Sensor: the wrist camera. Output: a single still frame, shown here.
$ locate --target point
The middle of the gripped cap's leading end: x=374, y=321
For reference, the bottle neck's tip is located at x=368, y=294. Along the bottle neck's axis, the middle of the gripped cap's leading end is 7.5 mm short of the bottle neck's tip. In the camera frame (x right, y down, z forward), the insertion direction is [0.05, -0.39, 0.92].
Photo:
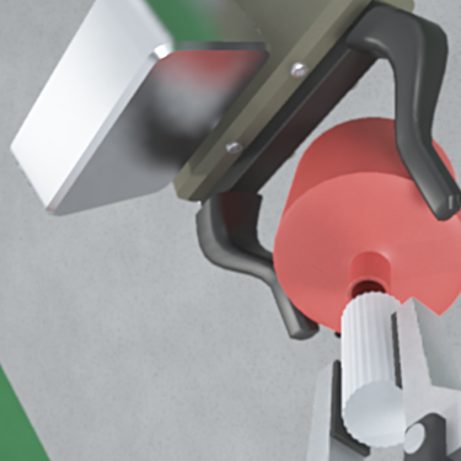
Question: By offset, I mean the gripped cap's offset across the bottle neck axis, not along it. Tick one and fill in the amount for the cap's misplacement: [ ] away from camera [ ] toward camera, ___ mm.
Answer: Away from camera, 1.6 mm
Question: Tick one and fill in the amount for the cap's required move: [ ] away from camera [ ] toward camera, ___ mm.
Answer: Toward camera, 1.6 mm
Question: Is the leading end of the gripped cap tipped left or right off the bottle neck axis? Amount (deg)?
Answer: 5 degrees left
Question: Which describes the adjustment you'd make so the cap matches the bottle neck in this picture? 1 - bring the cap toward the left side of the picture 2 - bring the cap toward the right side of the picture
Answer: 1
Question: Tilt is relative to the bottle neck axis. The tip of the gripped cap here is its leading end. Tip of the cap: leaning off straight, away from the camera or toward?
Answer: Away
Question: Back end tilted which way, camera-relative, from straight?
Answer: Toward the camera.
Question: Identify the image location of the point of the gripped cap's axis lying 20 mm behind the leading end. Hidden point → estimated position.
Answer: x=379, y=378
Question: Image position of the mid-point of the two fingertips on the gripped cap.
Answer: x=379, y=347
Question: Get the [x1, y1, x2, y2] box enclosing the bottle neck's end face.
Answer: [347, 276, 390, 312]
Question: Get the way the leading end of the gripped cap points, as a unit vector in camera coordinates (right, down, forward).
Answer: [-0.03, -0.28, 0.96]
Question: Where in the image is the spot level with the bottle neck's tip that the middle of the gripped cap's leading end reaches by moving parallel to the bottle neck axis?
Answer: x=375, y=300
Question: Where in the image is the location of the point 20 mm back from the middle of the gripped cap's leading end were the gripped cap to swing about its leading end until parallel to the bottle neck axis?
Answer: x=371, y=387
